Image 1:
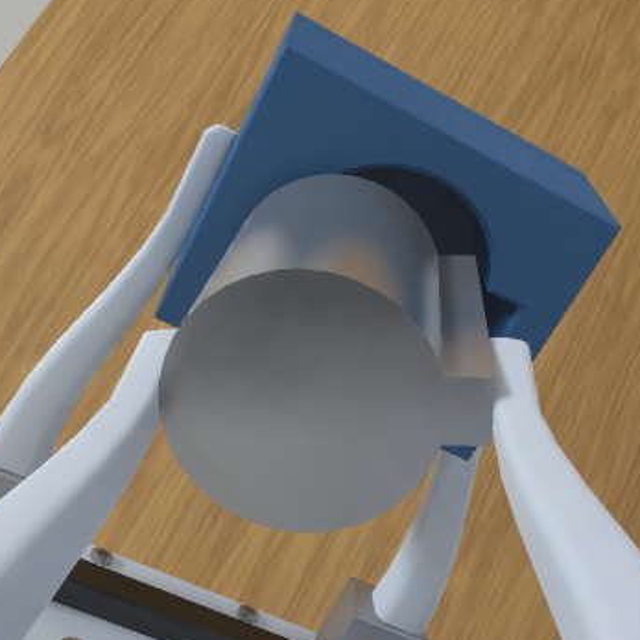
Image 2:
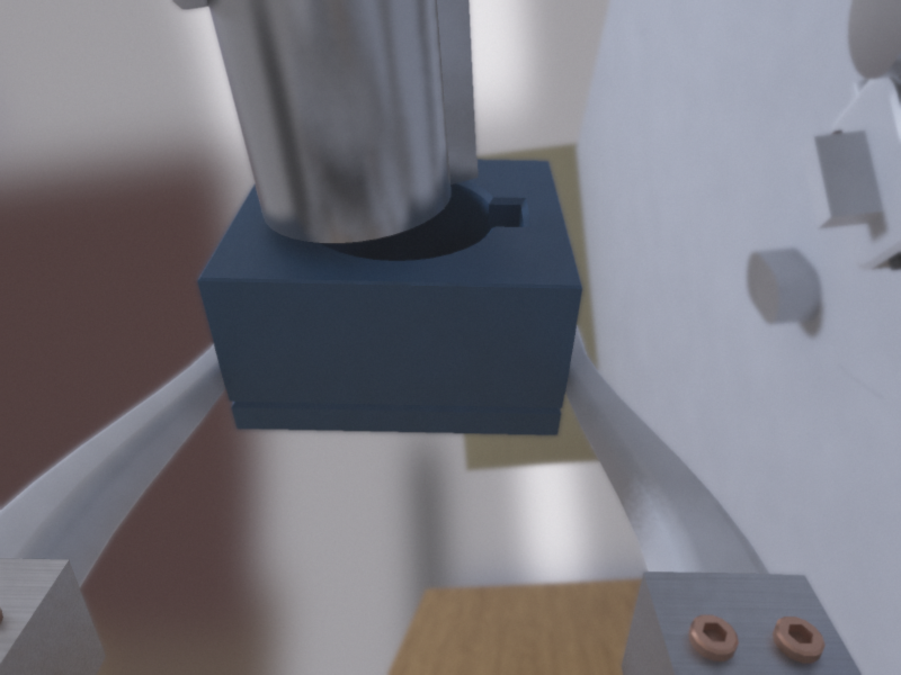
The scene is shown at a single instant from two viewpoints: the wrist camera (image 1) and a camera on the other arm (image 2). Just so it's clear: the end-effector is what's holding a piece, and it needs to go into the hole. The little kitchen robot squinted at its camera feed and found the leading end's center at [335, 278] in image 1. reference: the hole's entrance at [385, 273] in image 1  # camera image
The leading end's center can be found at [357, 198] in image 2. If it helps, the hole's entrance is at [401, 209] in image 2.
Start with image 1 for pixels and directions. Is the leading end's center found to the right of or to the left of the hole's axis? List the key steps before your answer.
Leading end at [335, 278], hole at [385, 273]
Gap along the axis ≈ 3.6 mm
Pushed straight in, it lands at [336, 270]
Its miss has a component of 49.6 px left
Scale that way ≈ 6.29 px/mm
Offset = 49.6 / 6.29 = 7.9 mm
Answer: Left
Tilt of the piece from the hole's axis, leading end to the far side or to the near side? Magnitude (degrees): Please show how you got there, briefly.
Leading end at [335, 278]
30 mm back along its center line: [318, 346]
If it were straight, that would be at [332, 361]
The difference has a component of 14.8 px to the near side
At about 6.94 px/mm, that's 14.8 / 6.94 = 2.1 mm
Its rear end leans asin(2.1 / 30) = 4° that way, so its leading end points to the far side
Answer: 4 deg to the far side
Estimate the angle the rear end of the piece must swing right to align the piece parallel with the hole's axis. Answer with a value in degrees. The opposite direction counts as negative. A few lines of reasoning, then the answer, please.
Leading end at [335, 278]
30 mm back along its center line: [318, 346]
If it were straight, that would be at [332, 361]
The difference has a component of 13.6 px left
At about 7.68 px/mm, that's 13.6 / 7.68 = 1.8 mm
Its rear end leans asin(1.8 / 30) = 3° that way, so its leading end points right
Answer: 3
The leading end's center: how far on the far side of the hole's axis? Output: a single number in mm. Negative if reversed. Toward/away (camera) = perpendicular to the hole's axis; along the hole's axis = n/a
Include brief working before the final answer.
Image 1: leading end at [335, 278], hole at [385, 273]
Image 2: leading end at [357, 198], hole at [401, 209]
Let g be the gap along the axis, d the offset away from image 1's camera, and s the offset to the right in image 1
s ≈ -7.9 mm
In image 1 it looks 0.2 mm out along the axis: 0.36 g + 0.93 d + 0.06 s = 0.2
In image 2 it looks 2.0 mm out along the axis: 0.89 g - 0.41 d + 0.18 s = 2.0
Solving: g = 3.5 mm, d = -0.6 mm
Answer: -0.6
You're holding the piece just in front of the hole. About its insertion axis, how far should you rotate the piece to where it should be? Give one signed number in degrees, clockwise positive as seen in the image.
+28°
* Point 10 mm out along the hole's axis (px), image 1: [387, 297]
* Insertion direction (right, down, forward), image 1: [-0.05, -0.46, 0.89]
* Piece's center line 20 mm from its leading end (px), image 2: [338, 79]
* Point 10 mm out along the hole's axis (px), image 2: [399, 156]
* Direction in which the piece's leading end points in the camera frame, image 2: [0.07, 0.81, 0.59]
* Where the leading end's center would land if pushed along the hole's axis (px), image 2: [359, 217]
